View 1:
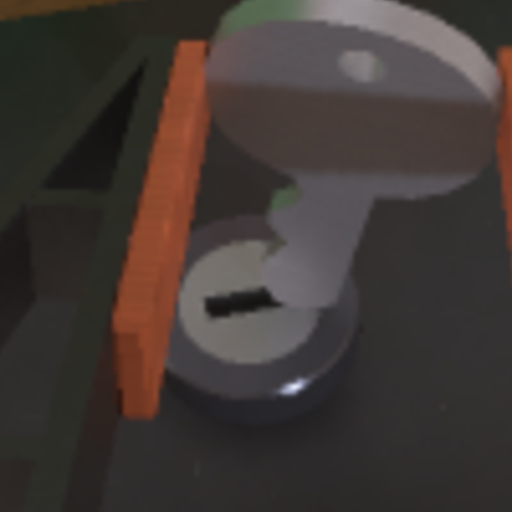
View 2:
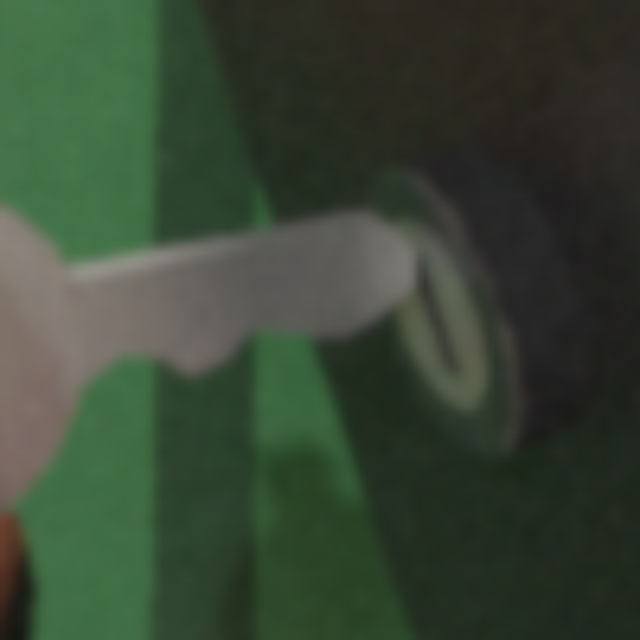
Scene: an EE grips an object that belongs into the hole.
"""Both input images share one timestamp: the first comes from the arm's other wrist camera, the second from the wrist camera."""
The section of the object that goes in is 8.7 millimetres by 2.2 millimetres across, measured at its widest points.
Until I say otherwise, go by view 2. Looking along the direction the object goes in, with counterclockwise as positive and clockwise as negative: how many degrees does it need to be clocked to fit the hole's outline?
25°
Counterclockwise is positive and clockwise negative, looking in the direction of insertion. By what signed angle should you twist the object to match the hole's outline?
+25°
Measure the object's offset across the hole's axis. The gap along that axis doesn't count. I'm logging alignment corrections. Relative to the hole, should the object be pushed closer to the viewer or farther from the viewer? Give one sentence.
It should be pushed farther from the viewer.
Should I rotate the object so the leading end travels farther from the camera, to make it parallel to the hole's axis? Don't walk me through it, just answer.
No
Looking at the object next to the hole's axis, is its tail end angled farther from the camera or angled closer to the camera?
Closer
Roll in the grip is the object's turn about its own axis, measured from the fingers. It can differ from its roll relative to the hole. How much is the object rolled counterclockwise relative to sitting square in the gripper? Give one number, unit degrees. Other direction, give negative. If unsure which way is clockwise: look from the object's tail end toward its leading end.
-11
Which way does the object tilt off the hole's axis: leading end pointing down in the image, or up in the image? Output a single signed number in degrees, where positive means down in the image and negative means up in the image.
+8
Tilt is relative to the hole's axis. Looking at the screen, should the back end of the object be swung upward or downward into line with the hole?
downward
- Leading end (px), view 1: [291, 296]
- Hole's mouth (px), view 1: [249, 301]
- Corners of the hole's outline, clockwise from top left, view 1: [203, 298], [291, 282], [297, 304], [207, 320]
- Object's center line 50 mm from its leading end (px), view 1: [375, 21]
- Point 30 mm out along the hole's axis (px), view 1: [229, 131]
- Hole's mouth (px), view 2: [434, 314]
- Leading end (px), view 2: [409, 263]
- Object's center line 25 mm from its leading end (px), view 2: [92, 330]
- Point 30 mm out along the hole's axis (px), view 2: [54, 463]
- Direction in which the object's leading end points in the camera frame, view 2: [0.88, -0.11, 0.46]
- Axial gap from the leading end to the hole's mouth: 0.9 mm
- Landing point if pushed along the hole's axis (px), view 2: [420, 258]
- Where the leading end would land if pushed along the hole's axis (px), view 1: [292, 300]
